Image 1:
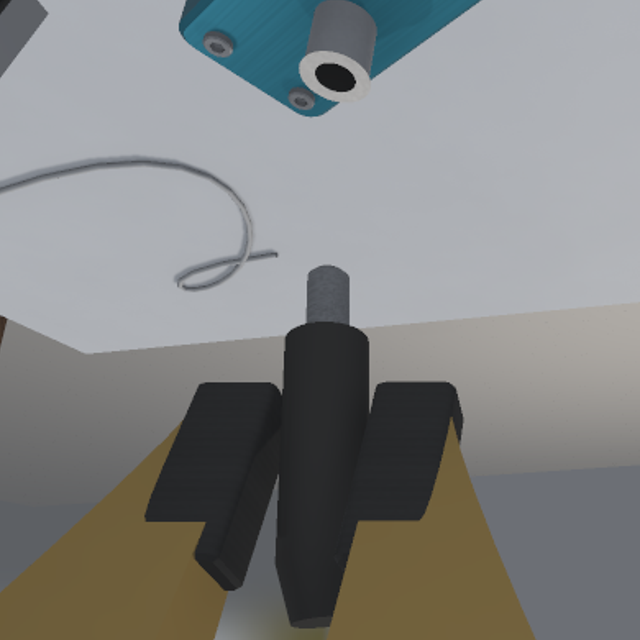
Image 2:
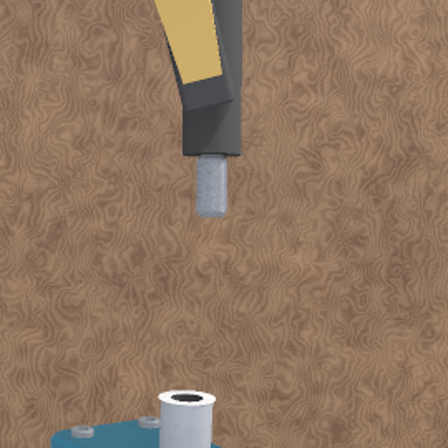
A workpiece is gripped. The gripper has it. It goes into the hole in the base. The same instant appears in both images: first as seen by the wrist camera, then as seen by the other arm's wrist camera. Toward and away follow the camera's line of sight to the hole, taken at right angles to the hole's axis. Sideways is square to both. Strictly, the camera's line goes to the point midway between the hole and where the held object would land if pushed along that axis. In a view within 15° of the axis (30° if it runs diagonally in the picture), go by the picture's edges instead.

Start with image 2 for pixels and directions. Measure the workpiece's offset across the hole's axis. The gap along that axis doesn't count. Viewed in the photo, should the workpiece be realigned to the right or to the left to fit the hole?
Left

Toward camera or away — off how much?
2.8 mm away from the camera.

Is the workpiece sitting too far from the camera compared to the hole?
Yes

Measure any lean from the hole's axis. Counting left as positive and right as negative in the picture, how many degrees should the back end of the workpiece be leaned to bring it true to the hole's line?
-2°

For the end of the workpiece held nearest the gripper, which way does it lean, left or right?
left

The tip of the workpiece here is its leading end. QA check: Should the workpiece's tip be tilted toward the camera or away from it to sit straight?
The tip should be tilted 9° away from the camera.

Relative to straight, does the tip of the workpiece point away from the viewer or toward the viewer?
toward

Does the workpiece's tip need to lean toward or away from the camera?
It needs to lean away from the camera.
